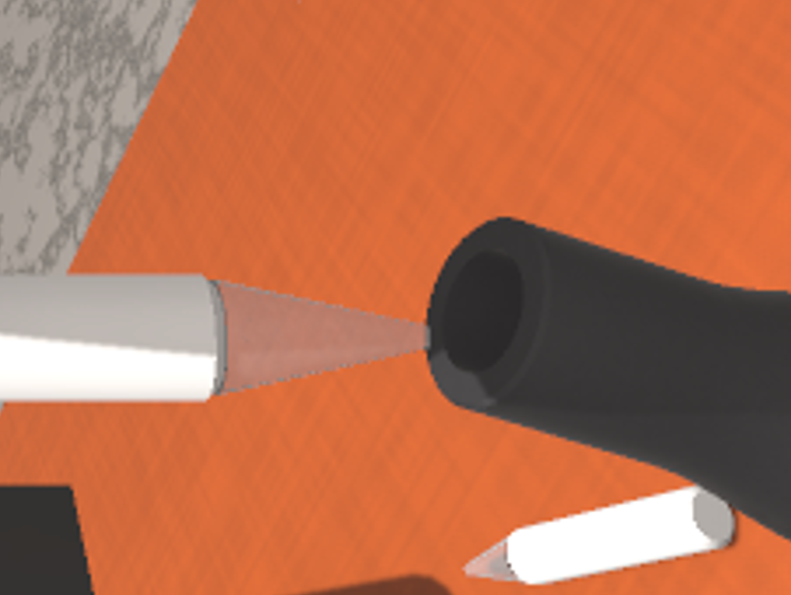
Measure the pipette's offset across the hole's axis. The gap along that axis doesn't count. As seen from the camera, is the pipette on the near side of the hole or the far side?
far
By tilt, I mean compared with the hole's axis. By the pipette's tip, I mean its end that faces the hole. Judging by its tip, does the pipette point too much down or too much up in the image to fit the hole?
up
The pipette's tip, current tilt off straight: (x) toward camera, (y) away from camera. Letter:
x
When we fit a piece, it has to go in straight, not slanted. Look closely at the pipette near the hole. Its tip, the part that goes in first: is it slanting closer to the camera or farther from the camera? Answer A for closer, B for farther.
A
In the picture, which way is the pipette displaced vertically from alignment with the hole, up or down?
Down
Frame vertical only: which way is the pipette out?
Toward the bottom
